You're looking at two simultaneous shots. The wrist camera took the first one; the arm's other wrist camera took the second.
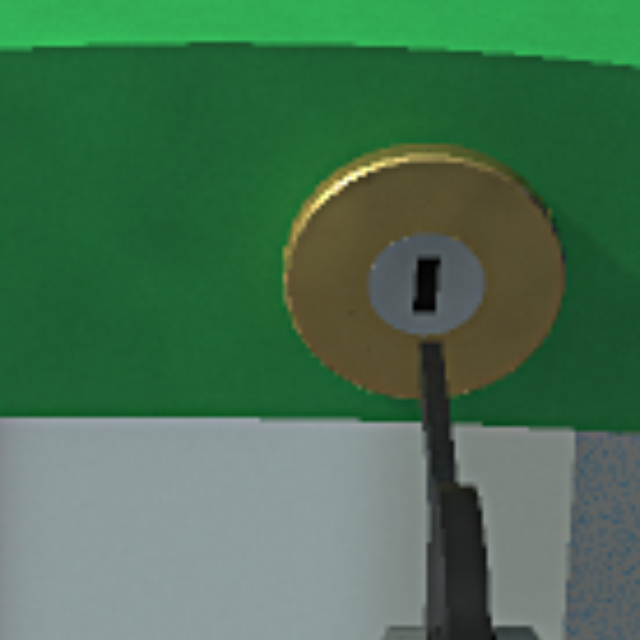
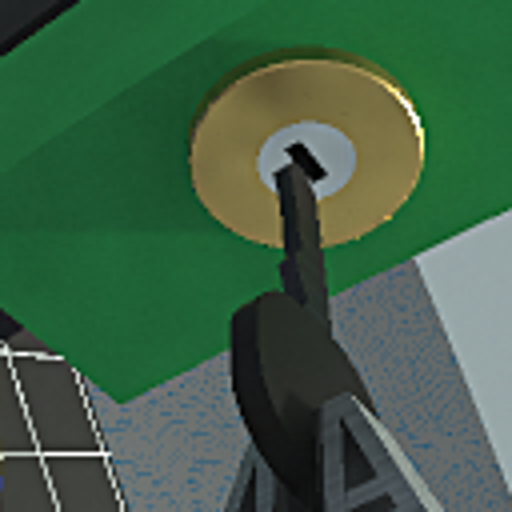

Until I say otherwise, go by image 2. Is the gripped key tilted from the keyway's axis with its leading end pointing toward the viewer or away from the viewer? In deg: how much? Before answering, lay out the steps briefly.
If it were straight, the gripped key would be seen about 37° from end-on
It's seen about 34° from end-on
Its tail end leans 37 - 34 = 3° toward the viewer, so its leading end points away from the viewer
Answer: Away, 3°

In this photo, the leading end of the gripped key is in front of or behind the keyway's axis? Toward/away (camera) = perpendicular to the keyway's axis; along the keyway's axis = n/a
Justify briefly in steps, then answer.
Image 2: leading end at [291, 170], keyway at [306, 162]
Image 1: leading end at [428, 351], keyway at [426, 285]
Let g be the gap along the axis, d the offset away from image 2's camera, and s the offset to the right in image 2
s ≈ -2.1 mm
In image 2 it looks 0.7 mm out along the axis: 0.6 g + 0.8 d + 0.01 s = 0.7
In image 1 it looks 7.1 mm out along the axis: 0.48 g - 0.7 d - 0.53 s = 7.1
Solving: g = 6.6 mm, d = -4.0 mm
Answer: In front

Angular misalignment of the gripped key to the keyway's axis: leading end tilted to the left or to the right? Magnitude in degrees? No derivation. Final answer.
Right, 1°
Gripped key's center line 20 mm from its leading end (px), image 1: [439, 470]
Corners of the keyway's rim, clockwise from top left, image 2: [284, 149], [300, 140], [328, 175], [313, 183]
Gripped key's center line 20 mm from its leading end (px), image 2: [301, 272]
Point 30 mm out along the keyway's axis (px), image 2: [331, 322]
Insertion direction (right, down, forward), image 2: [-0.03, -0.81, 0.59]
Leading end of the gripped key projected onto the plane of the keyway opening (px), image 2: [286, 139]
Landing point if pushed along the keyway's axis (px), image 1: [424, 321]
